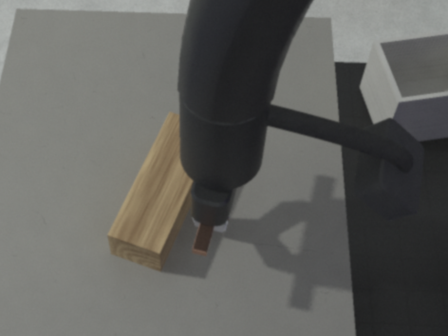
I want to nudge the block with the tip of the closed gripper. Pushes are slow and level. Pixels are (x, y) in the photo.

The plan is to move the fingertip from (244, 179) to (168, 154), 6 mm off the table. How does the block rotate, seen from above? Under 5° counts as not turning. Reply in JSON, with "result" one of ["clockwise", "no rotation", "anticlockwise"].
{"result": "anticlockwise"}
